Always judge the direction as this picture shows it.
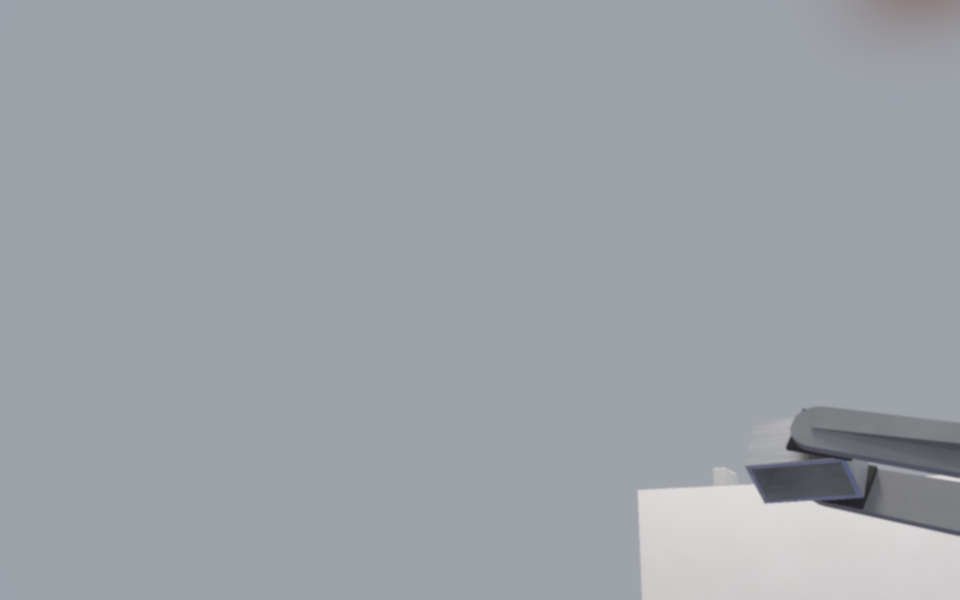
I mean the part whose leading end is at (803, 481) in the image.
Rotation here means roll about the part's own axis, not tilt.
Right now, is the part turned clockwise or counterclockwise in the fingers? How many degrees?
counterclockwise, 9°

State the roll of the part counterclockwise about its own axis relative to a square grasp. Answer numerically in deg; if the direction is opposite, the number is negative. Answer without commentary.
9
